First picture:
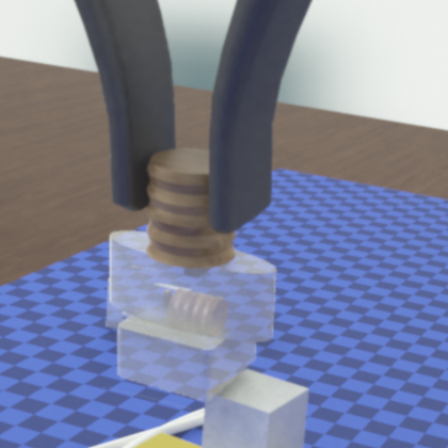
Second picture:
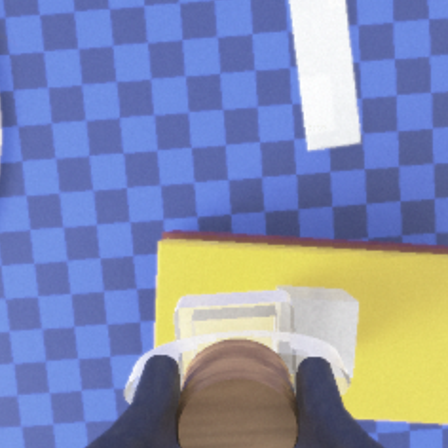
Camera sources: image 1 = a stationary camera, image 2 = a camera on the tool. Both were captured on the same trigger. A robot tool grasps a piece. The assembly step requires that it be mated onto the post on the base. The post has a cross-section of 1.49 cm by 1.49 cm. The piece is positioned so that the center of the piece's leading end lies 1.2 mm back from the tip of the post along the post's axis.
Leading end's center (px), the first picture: (188,367)
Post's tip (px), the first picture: (257,390)
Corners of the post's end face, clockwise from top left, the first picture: (205,391), (247,369), (308,388), (269,413)
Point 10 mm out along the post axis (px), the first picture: (261,343)
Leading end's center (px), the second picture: (236,346)
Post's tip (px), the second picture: (317,338)
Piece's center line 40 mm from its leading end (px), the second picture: (237,420)
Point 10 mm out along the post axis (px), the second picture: (322,347)
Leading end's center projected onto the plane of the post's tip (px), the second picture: (236,345)
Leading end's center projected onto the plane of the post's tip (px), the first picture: (187,372)
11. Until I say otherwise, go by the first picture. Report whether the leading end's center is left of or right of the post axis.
Left
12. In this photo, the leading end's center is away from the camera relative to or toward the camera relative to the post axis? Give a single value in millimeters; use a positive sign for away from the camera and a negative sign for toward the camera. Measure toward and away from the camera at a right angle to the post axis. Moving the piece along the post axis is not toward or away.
6.5
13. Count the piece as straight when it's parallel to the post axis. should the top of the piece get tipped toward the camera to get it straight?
no
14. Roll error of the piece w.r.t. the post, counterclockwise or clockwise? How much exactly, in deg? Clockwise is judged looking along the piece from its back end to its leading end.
Counterclockwise, 7°
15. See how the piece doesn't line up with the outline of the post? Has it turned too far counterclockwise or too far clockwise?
counterclockwise
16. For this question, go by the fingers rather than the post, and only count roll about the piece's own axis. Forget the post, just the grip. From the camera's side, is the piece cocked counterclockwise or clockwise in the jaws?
counterclockwise
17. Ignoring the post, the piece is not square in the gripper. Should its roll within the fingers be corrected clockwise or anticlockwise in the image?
Clockwise
